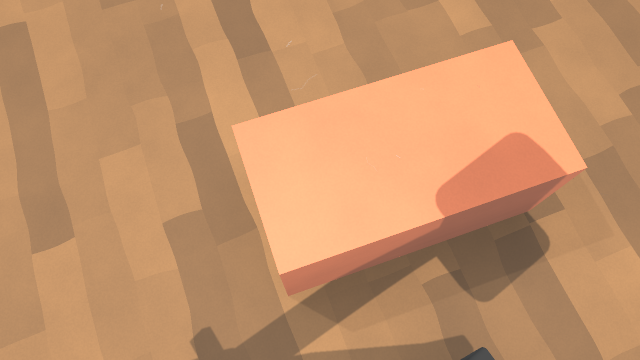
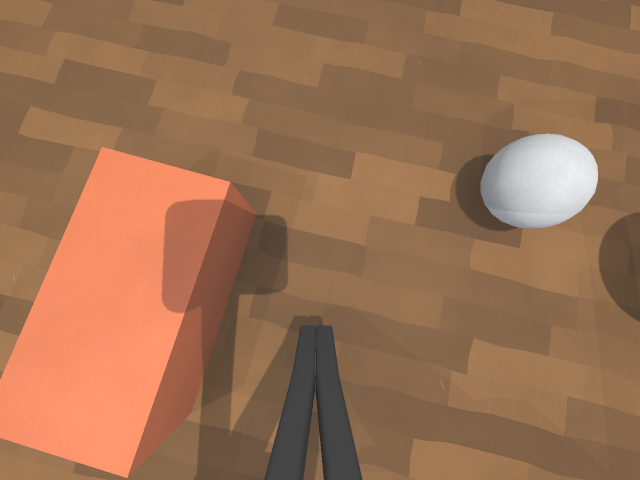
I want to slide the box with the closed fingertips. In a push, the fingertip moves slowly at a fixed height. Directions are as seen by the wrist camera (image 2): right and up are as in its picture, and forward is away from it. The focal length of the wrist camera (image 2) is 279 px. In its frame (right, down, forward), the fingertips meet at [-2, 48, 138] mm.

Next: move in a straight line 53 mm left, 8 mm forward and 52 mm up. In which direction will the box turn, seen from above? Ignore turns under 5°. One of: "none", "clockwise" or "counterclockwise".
counterclockwise

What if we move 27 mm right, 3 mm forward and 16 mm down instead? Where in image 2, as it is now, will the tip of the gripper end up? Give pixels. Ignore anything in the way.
[370, 365]

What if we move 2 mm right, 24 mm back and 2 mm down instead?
[320, 362]

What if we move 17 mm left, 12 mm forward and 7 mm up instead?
[284, 315]

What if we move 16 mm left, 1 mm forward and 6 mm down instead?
[284, 348]

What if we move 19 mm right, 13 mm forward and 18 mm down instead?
[351, 361]
